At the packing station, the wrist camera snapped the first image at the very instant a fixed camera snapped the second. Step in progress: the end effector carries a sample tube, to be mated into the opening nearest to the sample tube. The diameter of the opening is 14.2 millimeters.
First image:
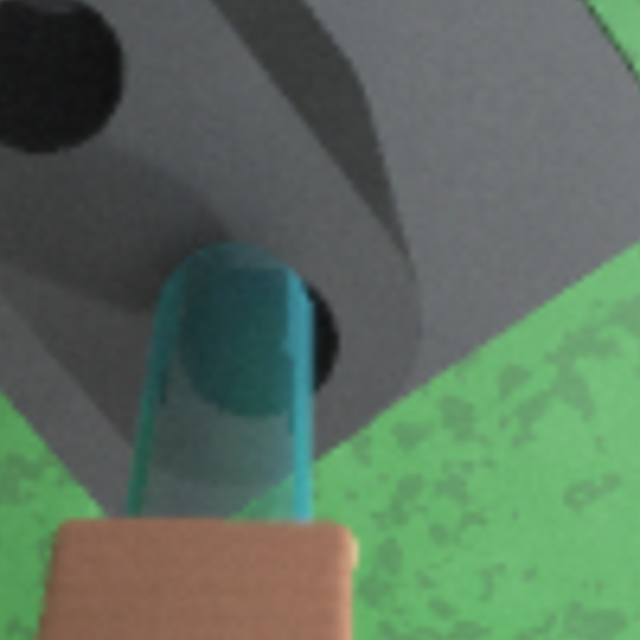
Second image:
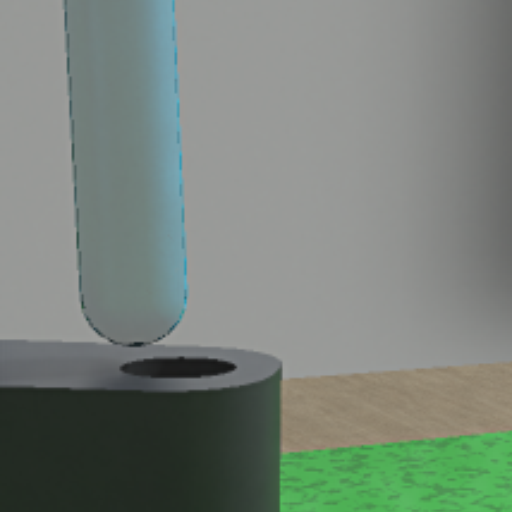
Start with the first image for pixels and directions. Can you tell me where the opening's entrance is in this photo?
[257, 343]
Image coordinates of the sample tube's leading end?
[235, 294]
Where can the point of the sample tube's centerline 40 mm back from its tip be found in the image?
[219, 494]
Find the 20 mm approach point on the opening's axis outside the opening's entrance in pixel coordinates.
[267, 439]
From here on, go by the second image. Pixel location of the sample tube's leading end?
[136, 344]
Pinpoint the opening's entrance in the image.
[178, 367]
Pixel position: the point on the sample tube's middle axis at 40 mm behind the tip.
[120, 27]
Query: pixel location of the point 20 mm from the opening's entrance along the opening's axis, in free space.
[179, 209]
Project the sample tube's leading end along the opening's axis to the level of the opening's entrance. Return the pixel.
[136, 363]
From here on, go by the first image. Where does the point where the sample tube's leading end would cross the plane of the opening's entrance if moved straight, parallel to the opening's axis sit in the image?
[234, 284]
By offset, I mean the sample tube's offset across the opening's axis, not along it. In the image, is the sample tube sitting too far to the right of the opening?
No
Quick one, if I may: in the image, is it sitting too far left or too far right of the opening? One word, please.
left
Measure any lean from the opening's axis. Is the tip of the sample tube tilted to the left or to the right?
The tip is tilted to the right.
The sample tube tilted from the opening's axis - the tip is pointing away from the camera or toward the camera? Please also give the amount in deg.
away, 1 degree
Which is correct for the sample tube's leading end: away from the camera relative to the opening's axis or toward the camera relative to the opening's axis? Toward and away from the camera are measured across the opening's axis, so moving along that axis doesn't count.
toward
